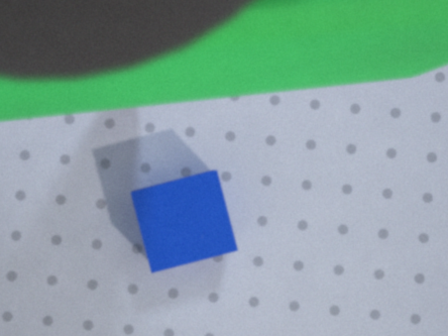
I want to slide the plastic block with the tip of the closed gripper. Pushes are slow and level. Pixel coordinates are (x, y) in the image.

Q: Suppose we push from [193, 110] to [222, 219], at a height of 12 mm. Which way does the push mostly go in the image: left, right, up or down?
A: down

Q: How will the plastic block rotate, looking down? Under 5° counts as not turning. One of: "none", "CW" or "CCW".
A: CW
